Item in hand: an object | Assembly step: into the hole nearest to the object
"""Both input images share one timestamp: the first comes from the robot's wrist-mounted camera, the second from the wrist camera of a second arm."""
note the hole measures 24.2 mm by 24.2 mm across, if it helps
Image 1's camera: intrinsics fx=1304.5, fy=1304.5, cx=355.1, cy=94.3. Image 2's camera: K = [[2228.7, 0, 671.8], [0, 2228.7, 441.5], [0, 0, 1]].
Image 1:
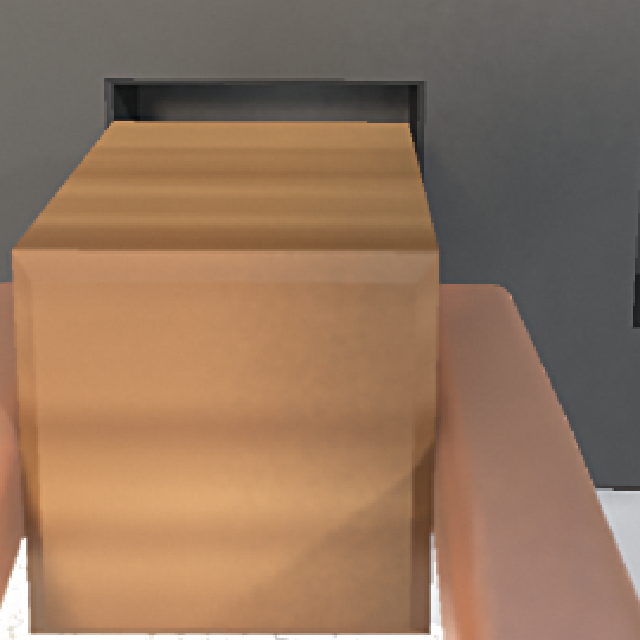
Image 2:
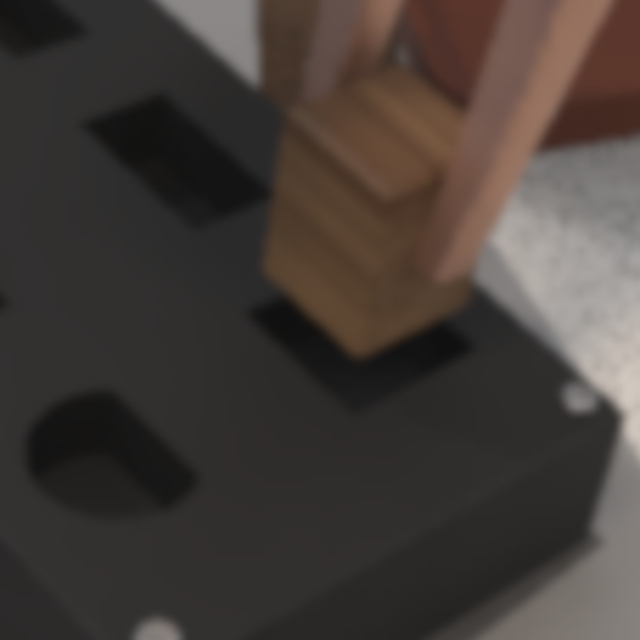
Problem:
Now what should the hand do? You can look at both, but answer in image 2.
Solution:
It's lined up and straight, so guide it straight in.
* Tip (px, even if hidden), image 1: (262, 257)
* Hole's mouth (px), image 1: (266, 233)
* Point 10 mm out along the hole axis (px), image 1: (258, 274)
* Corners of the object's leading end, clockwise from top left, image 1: (133, 133), (390, 135), (387, 376), (139, 376)
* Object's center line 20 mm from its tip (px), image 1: (243, 364)
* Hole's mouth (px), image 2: (362, 330)
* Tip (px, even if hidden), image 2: (365, 292)
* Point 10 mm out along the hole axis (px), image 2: (371, 281)
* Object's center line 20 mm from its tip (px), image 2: (384, 189)
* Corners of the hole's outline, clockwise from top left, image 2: (247, 312), (371, 253), (476, 347), (353, 412)
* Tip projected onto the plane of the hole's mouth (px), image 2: (358, 330)
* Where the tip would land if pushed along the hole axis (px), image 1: (268, 226)
